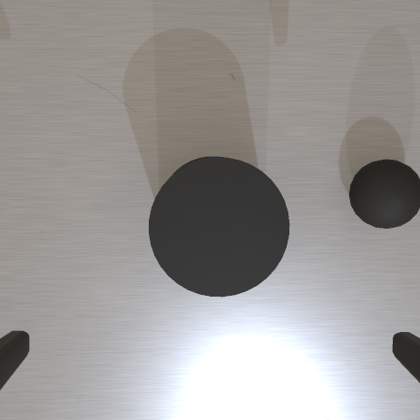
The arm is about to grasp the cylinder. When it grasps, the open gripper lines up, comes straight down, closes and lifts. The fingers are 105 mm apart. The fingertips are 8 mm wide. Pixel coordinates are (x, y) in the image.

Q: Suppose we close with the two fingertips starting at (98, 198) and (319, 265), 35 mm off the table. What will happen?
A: It's held firmly, and lifts cleanly.
